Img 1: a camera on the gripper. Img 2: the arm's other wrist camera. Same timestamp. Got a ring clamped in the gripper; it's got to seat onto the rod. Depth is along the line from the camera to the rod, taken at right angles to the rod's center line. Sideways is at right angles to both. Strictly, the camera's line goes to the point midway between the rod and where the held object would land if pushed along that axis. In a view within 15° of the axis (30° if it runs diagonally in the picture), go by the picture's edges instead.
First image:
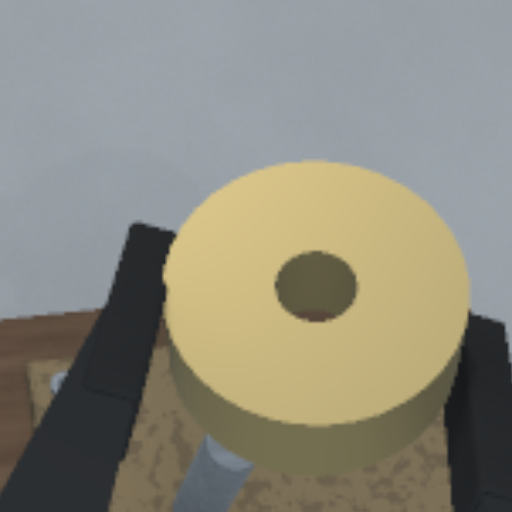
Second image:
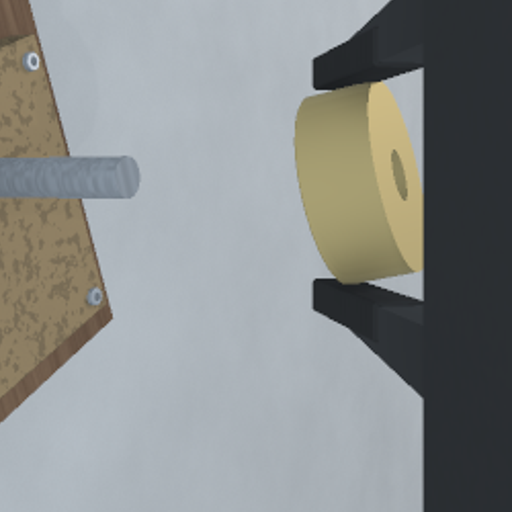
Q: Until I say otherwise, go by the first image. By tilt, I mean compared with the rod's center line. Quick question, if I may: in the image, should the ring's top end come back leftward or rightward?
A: It should come back 13° rightward.

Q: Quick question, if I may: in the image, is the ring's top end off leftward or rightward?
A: It is off 13° leftward.

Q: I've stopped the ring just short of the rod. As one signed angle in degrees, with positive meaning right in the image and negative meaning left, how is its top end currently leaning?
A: -13°

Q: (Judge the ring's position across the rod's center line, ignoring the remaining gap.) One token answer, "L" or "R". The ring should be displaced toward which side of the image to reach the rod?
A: L

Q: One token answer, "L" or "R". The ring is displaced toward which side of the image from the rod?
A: R

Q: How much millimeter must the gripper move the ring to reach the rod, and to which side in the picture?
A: 2.9 mm to the left

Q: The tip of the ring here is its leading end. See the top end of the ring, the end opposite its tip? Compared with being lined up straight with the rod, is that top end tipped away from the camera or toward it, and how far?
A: Away from the camera, 3 degrees.
